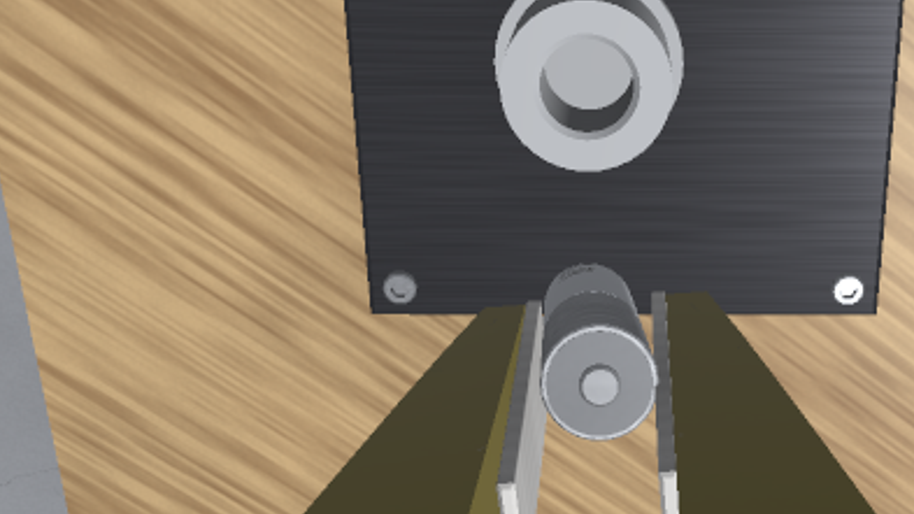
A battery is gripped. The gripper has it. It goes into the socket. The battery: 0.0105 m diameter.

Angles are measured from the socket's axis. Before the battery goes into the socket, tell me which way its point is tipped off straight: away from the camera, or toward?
Away
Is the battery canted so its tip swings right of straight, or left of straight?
Left
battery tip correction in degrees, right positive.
2
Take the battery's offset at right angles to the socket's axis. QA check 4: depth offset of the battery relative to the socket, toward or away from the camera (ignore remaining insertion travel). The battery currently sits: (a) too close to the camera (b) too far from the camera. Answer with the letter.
b
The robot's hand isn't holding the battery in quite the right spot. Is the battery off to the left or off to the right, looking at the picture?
It's off to the right.
